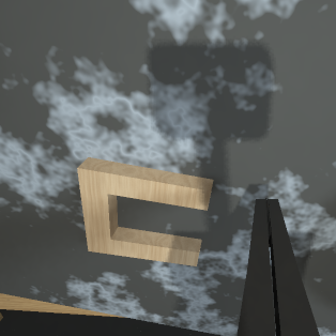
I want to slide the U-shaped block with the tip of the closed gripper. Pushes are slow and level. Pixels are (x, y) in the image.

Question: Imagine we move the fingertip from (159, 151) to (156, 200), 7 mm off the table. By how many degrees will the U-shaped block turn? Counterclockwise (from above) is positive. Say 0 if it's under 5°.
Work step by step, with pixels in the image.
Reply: In the image, it goes mostly down.
The center of mass is at (137, 215).
The push's line passes right of the center of mass.
Pushing down, right of the center of mass, turns it clockwise.
Answer: -6
